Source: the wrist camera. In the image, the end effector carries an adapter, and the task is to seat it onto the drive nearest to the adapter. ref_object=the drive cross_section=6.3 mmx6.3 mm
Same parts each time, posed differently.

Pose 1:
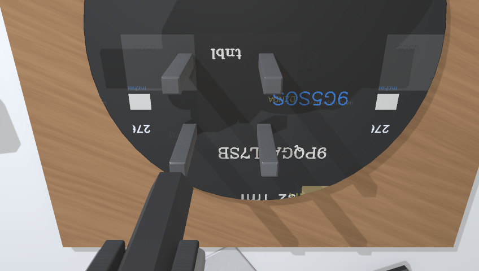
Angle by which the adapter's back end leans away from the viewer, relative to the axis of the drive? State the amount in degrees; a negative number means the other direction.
0
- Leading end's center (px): [172, 187]
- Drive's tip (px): [177, 170]
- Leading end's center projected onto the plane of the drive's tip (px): [177, 170]
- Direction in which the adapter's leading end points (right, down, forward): [0.00, -0.42, 0.91]

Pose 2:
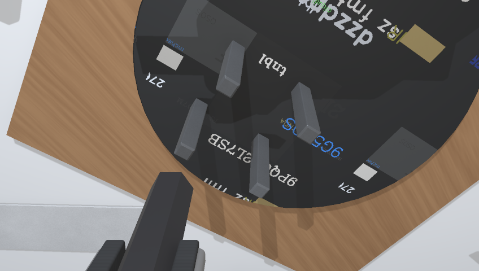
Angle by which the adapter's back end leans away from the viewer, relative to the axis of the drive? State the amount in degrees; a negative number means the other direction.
-9
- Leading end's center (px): [172, 187]
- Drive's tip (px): [184, 152]
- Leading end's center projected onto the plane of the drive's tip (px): [182, 157]
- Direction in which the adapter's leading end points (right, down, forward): [0.00, -0.42, 0.91]
